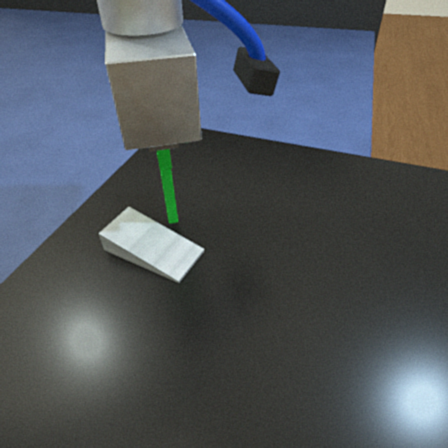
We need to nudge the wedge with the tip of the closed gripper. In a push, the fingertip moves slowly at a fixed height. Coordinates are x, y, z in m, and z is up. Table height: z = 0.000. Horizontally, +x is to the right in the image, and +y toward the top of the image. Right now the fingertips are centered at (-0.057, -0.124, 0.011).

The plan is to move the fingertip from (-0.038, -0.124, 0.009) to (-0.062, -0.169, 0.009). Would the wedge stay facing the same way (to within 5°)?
No.
